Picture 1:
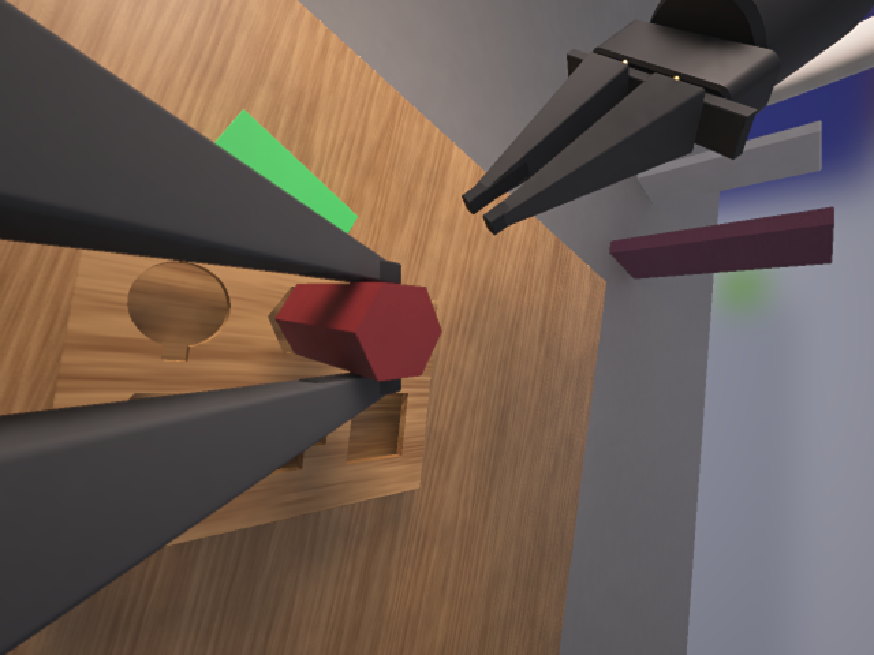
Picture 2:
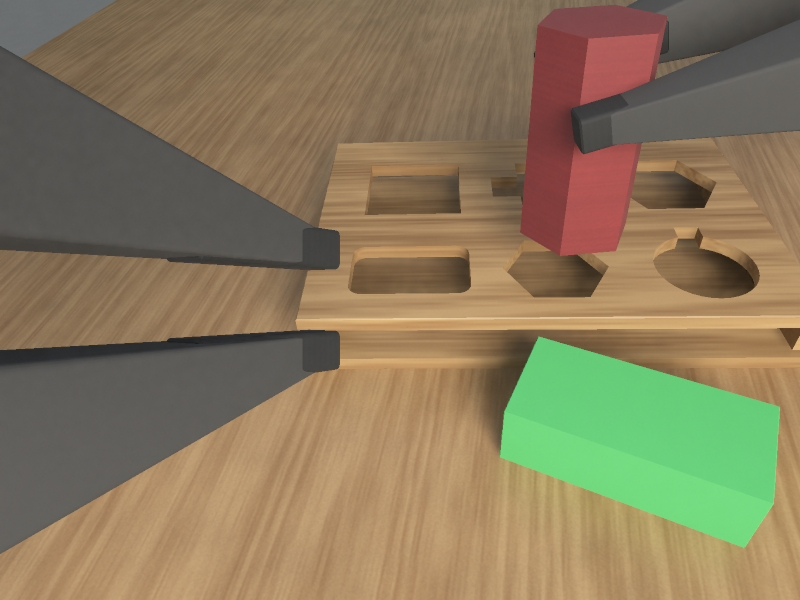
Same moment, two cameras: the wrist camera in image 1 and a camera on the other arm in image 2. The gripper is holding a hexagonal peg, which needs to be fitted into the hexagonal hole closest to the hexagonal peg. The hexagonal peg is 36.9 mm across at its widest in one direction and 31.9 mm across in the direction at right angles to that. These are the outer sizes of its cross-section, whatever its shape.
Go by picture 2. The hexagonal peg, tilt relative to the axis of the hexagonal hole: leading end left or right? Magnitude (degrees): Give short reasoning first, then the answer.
Leading end at x=573, y=228
50 mm back along its center line: x=593, y=82
If it were straight, that would be at x=596, y=87
The difference has a component of 3.0 px left
At about 3.53 px/mm, that's 3.0 / 3.53 = 0.8 mm
Its back end leans asin(0.8 / 50) = 1° that way, so its leading end points right
Answer: 1° right

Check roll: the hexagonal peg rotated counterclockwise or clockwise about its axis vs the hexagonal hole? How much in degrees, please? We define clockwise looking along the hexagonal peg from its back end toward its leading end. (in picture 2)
7° counterclockwise

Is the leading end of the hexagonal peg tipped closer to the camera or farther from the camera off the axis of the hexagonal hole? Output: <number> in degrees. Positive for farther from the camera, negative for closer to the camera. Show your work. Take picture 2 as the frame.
Leading end at x=573, y=228
50 mm back along its center line: x=593, y=82
If it were straight, that would be at x=596, y=87
The difference has a component of 4.8 px farther from the camera
At about 1.4 px/mm, that's 4.8 / 1.4 = 3.4 mm
Its back end leans asin(3.4 / 50) = 4° that way, so its leading end points closer to the camera
Answer: -4

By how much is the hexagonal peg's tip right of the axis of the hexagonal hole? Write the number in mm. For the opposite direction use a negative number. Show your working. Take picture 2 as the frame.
Leading end at x=573, y=228, hexagonal hole at x=555, y=267
Gap along the axis ≈ 17.8 mm
Pushed straight in, it lands at x=566, y=268
Its miss has a component of 11.0 px right
Scale that way ≈ 2.83 px/mm
Offset = 11.0 / 2.83 = 3.9 mm
Answer: +3.9
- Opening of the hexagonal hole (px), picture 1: x=306, y=321
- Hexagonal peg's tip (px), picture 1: x=315, y=319
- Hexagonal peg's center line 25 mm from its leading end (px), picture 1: x=341, y=323
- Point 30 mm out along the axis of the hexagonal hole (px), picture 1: x=334, y=321
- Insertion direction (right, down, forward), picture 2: [0.05, 0.74, 0.67]
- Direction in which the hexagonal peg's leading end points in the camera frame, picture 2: [0.05, 0.79, 0.61]
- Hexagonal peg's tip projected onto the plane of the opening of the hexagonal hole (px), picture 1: x=299, y=319

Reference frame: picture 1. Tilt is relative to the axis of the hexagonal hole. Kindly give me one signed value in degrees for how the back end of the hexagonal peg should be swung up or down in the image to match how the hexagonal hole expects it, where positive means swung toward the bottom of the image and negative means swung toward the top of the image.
-4°
